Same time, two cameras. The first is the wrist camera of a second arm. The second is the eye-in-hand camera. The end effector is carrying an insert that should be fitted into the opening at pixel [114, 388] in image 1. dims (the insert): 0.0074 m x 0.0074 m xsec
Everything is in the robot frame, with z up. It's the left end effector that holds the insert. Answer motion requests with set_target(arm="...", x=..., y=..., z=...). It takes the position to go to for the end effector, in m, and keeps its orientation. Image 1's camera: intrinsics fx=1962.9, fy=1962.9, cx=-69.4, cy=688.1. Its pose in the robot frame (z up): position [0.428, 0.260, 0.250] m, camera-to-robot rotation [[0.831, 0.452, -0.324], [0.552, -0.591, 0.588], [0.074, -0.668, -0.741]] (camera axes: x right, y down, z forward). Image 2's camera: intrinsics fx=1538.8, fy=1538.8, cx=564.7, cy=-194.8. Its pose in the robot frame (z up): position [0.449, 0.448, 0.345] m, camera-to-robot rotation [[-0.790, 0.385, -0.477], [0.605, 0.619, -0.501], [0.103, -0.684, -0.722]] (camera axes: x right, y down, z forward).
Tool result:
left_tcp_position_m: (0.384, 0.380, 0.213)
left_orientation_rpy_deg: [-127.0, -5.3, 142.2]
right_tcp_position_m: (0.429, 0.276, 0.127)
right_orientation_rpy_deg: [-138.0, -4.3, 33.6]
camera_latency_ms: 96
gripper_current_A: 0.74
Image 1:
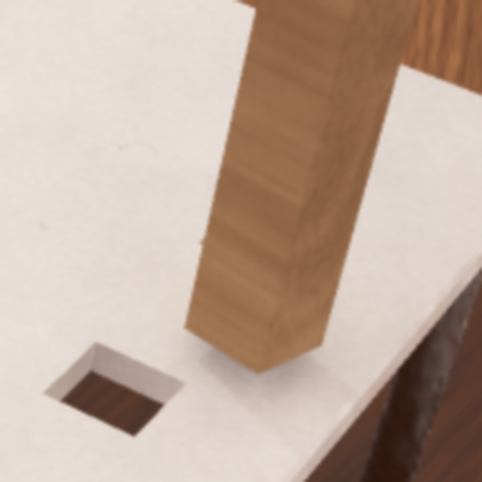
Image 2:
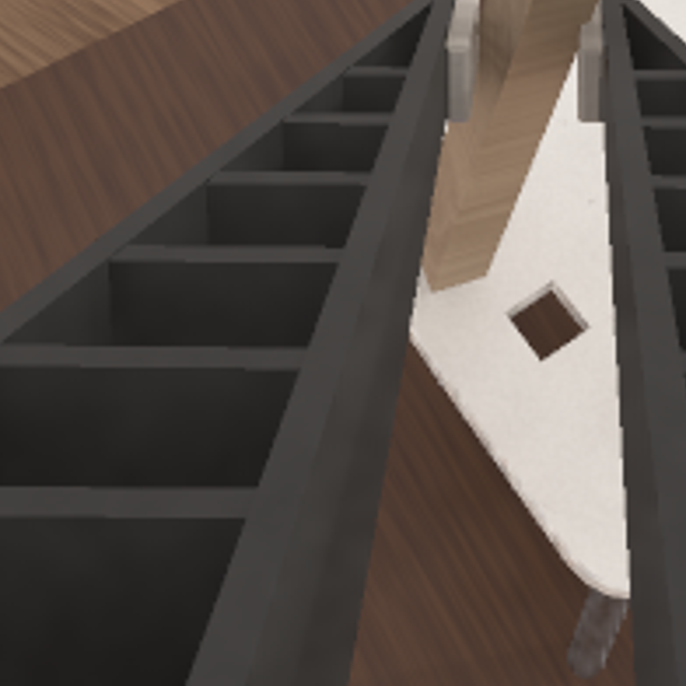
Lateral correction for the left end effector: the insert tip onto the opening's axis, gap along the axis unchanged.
set_target(arm="left", x=0.378, y=0.370, z=0.213)
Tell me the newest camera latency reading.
96 ms
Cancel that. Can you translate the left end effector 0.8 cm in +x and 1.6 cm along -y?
set_target(arm="left", x=0.392, y=0.364, z=0.213)
